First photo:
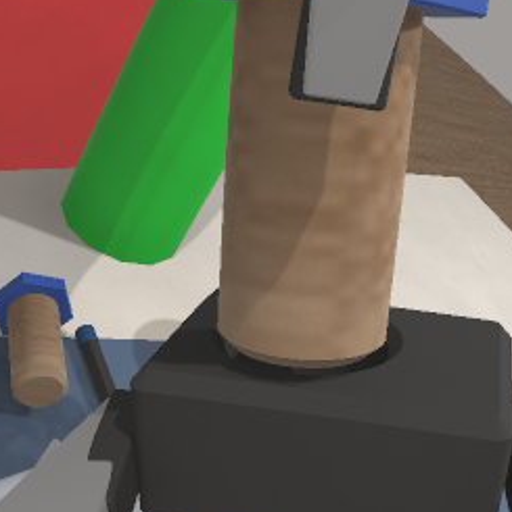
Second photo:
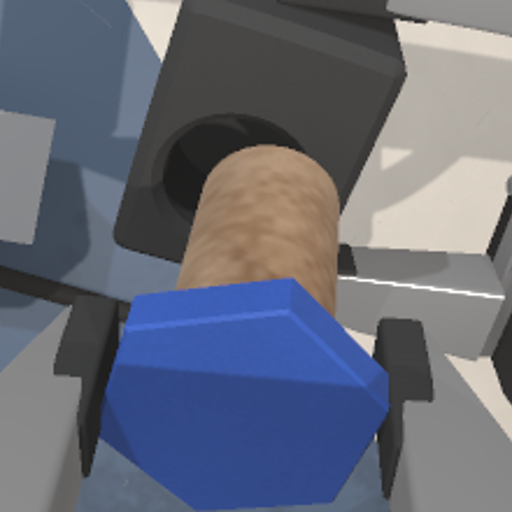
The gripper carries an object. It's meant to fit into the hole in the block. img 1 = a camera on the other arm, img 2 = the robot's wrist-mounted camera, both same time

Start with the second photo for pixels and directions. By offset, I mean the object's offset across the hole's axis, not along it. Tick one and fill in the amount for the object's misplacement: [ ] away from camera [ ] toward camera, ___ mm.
Away from camera, 1.3 mm

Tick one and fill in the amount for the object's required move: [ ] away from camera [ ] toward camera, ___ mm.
Toward camera, 1.3 mm

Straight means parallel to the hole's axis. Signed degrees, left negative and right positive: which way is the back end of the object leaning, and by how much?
-3°

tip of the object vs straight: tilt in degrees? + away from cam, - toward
+2°

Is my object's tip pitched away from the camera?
Yes.

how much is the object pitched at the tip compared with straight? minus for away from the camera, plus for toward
-2°

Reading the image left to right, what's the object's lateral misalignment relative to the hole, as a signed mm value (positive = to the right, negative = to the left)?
+7.2 mm

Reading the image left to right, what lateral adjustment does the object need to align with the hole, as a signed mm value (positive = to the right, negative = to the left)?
-7.2 mm
